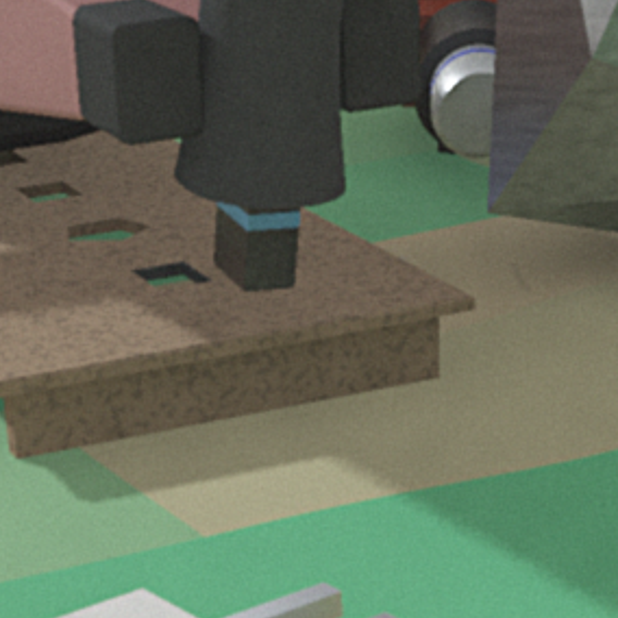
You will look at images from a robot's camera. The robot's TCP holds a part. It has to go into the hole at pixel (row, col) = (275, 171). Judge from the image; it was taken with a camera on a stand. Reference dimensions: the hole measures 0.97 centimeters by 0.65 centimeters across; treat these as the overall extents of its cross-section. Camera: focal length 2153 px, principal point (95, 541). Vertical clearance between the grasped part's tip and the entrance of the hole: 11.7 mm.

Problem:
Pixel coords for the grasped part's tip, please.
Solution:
(253, 276)
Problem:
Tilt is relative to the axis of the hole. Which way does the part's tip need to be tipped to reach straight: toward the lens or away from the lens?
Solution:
Toward the lens, by 3°.
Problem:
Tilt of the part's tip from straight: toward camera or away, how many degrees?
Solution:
Away, 3°
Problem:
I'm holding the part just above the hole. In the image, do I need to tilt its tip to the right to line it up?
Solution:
Yes
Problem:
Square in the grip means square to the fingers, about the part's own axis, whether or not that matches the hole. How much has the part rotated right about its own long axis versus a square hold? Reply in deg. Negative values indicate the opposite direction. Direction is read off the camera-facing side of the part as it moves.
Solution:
0
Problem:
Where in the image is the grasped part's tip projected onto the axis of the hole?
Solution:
(164, 178)
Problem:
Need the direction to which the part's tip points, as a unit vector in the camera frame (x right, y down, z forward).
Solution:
[-0.03, 0.90, 0.44]
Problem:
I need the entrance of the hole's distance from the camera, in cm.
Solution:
25.8 cm
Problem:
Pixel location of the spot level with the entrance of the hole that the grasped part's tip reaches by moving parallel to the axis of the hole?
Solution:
(259, 390)
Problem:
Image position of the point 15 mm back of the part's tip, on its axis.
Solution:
(262, 126)
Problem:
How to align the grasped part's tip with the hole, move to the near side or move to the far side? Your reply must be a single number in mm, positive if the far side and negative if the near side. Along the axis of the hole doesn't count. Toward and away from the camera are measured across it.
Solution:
43
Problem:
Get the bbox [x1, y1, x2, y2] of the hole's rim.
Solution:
[132, 261, 211, 289]
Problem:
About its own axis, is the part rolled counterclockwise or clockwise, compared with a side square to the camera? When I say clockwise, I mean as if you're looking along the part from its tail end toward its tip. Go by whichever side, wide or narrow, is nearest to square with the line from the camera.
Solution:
Counterclockwise
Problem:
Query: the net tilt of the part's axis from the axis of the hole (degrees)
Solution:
7 degrees
